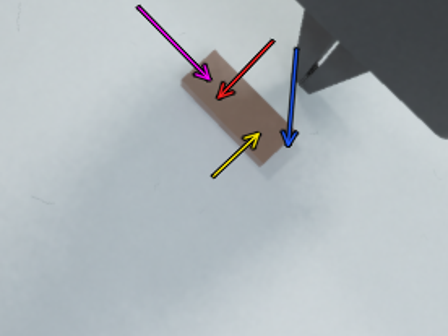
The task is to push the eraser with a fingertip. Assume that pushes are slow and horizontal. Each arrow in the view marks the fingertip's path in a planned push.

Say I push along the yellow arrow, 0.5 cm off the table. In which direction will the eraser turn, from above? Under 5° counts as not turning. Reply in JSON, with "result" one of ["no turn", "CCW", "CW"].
{"result": "CCW"}
